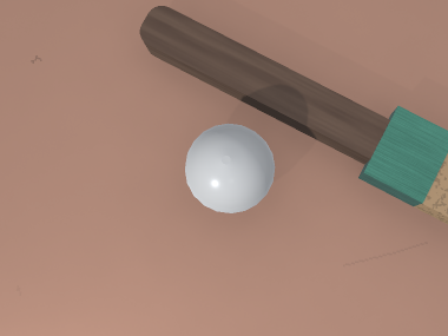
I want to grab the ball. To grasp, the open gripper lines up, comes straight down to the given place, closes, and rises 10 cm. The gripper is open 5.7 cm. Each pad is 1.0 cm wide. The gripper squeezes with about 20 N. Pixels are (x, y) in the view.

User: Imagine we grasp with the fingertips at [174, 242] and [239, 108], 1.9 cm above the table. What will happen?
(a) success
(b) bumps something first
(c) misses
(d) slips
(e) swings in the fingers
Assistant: a
